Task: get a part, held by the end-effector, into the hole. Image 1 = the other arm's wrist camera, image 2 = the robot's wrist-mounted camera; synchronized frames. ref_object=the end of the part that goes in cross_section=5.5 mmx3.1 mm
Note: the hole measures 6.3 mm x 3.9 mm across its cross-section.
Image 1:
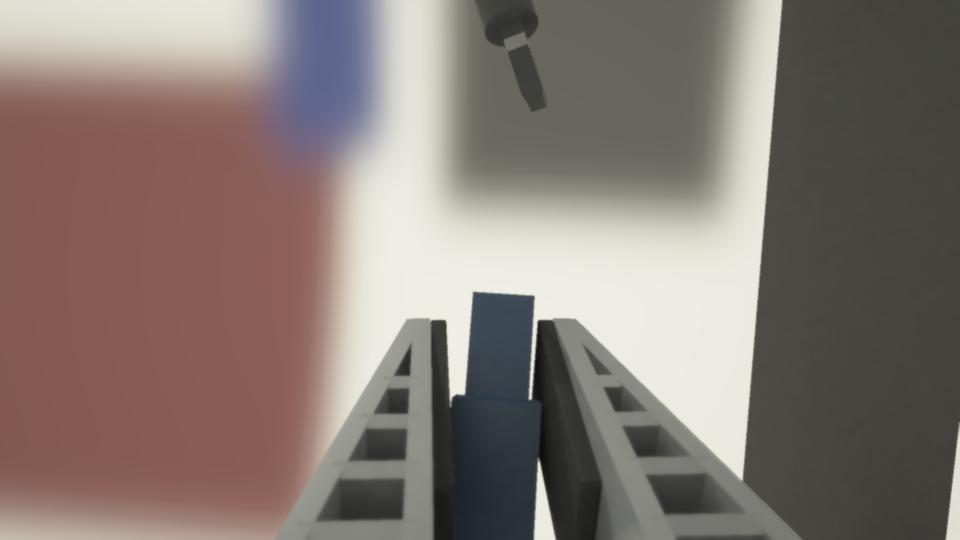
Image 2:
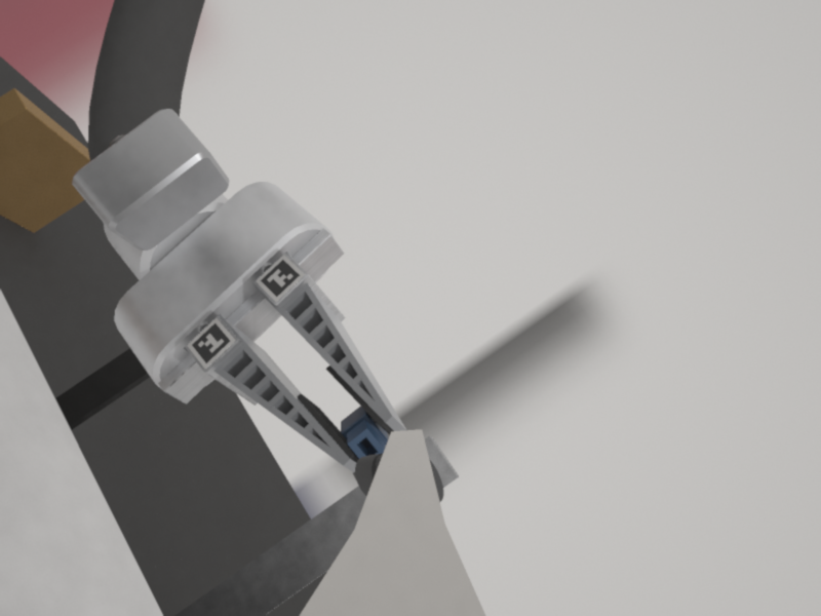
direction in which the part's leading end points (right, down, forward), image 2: [-0.32, 0.26, 0.91]
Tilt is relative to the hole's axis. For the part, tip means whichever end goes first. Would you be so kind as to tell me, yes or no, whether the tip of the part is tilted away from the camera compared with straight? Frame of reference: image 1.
Yes
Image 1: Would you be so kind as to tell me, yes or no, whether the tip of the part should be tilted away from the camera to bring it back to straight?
No
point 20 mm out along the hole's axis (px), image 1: (513, 166)
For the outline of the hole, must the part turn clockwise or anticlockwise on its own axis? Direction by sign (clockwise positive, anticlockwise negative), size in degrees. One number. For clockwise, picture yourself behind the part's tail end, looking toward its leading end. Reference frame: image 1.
-11
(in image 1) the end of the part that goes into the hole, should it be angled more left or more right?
left
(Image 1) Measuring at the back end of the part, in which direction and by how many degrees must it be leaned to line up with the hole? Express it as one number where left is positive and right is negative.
-21°
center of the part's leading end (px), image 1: (537, 105)
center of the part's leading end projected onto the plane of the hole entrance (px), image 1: (525, 301)
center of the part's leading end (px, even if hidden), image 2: (360, 479)
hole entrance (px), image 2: (367, 448)
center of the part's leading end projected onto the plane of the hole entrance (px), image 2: (357, 450)
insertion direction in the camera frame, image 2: [-0.12, -0.05, 0.99]
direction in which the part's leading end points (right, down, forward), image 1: [0.29, 0.95, -0.15]
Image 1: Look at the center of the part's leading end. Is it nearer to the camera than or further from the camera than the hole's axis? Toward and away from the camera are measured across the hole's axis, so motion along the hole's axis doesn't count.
nearer
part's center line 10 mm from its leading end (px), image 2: (369, 478)
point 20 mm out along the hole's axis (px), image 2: (370, 466)
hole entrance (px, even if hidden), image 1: (503, 302)
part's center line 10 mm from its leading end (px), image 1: (516, 43)
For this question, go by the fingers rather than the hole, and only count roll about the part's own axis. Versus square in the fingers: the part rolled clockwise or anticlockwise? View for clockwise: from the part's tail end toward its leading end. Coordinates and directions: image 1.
anticlockwise
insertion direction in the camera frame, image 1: [-0.07, 0.96, -0.25]
